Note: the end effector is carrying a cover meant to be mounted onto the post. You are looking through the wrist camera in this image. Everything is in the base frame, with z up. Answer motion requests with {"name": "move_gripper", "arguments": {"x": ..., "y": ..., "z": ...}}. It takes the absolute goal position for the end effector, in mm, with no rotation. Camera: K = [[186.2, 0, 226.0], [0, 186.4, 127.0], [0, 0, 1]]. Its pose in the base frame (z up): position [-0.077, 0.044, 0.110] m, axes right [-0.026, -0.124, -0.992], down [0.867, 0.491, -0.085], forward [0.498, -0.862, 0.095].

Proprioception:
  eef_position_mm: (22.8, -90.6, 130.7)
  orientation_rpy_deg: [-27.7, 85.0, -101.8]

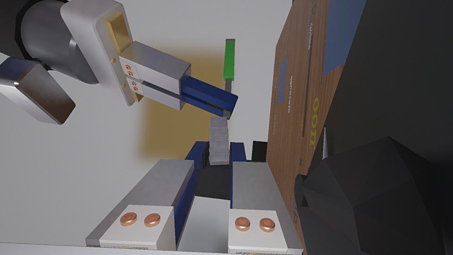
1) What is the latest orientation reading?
[-27.7, 85.0, -101.8]
